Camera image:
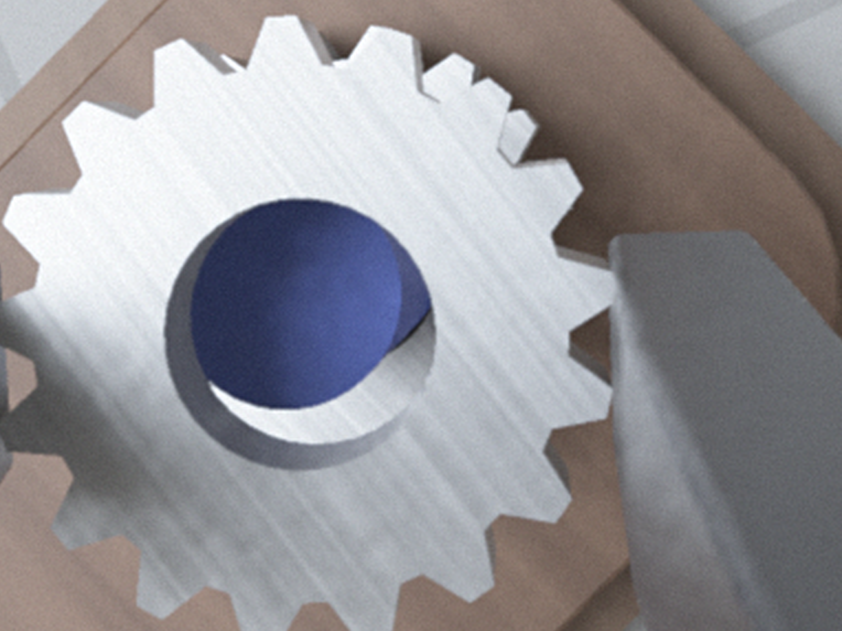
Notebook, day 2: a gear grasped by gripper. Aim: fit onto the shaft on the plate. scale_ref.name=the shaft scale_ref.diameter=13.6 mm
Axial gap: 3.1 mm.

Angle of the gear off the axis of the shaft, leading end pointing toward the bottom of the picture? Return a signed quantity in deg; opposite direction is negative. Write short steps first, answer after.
Leading end at (316, 316)
10 mm back along its center line: (300, 333)
If it were straight, that would be at (293, 332)
The difference has a component of 1.5 px toward the bottom of the picture
At about 19.07 px/mm, that's 1.5 / 19.07 = 0.1 mm
Its tail end leans asin(0.1 / 10) = 1° that way, so its leading end points toward the top of the picture
Answer: -1
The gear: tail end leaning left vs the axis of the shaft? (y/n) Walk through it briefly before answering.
Leading end at (316, 316)
10 mm back along its center line: (300, 333)
If it were straight, that would be at (293, 332)
The difference has a component of 6.4 px right
At about 18.94 px/mm, that's 6.4 / 18.94 = 0.3 mm
Its tail end leans asin(0.3 / 10) = 2° that way, so its leading end points left
Answer: no
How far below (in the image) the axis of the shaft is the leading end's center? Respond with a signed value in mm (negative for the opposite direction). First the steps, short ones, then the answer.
Leading end at (316, 316), shaft at (284, 293)
Gap along the axis ≈ 3.1 mm
Pushed straight on, it lands at (322, 312)
Its miss has a component of 18.4 px toward the bottom of the picture
Scale that way ≈ 17.3 px/mm
Offset = 18.4 / 17.3 = 1.1 mm
Answer: 1.1
